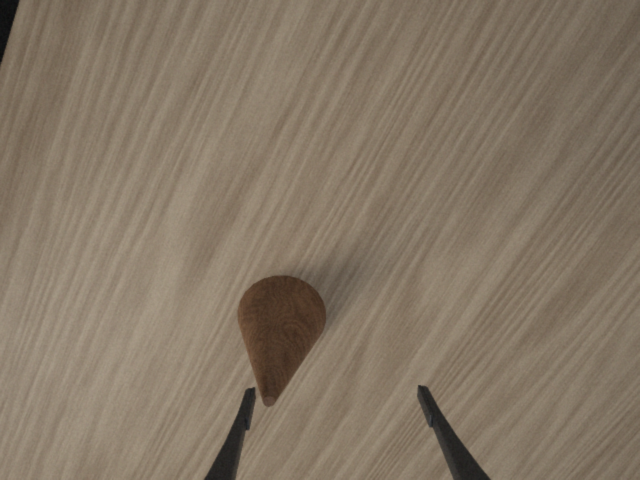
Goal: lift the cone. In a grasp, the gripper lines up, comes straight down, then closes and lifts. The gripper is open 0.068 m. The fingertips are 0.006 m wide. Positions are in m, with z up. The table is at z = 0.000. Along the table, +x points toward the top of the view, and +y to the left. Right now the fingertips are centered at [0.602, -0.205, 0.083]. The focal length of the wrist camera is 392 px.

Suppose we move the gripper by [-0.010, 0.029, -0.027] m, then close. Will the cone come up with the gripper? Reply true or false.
true

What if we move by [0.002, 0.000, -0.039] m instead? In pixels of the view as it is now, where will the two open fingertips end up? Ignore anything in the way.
[265, 338] and [397, 337]

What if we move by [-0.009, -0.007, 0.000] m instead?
[272, 410] and [431, 408]

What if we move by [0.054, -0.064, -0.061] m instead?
[387, 230] and [513, 229]
